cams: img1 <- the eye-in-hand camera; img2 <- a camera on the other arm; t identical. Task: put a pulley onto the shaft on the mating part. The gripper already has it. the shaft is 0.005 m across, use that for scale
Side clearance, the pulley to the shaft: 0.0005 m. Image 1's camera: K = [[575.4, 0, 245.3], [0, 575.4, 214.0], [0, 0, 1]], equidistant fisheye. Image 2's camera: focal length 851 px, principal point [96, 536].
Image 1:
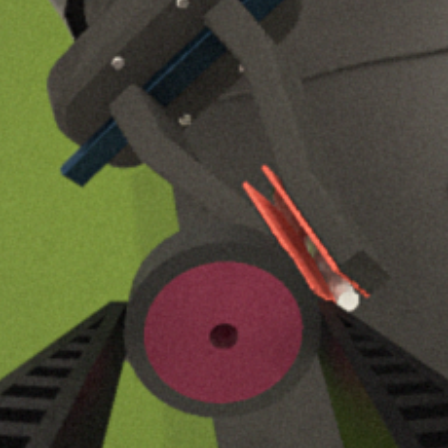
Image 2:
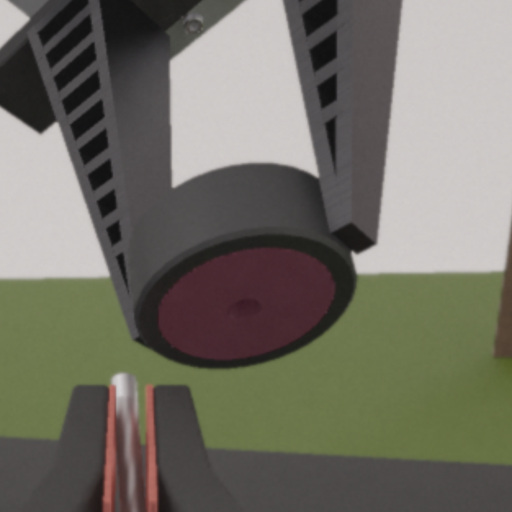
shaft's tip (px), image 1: [348, 301]
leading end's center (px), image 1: [218, 307]
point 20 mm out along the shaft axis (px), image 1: [370, 338]
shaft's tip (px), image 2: [123, 379]
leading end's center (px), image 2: [244, 309]
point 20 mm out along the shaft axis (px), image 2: [117, 296]
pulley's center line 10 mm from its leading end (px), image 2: [236, 265]
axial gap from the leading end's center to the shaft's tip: 1.5 mm
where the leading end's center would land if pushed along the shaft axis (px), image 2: [245, 316]
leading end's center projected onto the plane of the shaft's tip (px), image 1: [218, 304]
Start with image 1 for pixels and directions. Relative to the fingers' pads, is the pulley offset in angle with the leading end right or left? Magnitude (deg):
left, 4.6 degrees
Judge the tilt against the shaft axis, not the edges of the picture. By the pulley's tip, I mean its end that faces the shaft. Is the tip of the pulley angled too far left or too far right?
Too far left
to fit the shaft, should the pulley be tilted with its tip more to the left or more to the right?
right
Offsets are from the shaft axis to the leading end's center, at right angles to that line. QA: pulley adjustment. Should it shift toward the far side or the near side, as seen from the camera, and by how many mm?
Far side, 9.1 mm
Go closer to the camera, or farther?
Farther.
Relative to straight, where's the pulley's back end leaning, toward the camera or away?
It's leaning away from the camera.
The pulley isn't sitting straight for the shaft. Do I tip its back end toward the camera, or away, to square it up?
Toward
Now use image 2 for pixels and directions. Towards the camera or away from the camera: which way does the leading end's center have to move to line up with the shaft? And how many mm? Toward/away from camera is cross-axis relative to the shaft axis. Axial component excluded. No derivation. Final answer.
away, 17.9 mm
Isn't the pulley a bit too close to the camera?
Yes
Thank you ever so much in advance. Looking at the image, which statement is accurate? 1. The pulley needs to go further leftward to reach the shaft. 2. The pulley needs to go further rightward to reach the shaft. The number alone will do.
1
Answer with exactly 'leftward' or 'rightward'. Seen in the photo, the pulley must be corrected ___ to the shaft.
leftward
